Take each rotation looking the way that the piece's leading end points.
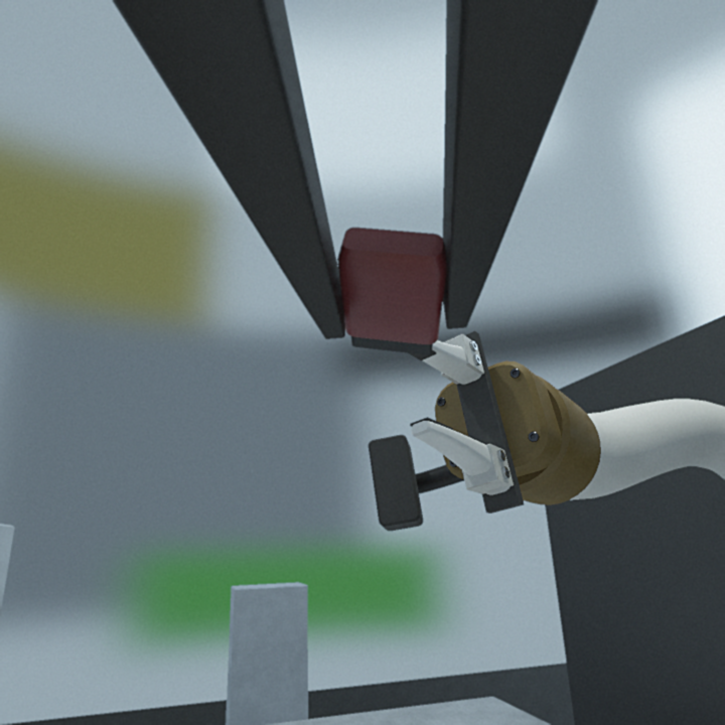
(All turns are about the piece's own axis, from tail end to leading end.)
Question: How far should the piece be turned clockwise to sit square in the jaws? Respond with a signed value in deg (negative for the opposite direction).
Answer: -10.7
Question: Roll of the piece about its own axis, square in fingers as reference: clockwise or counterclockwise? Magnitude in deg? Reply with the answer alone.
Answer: Clockwise, 10.7°
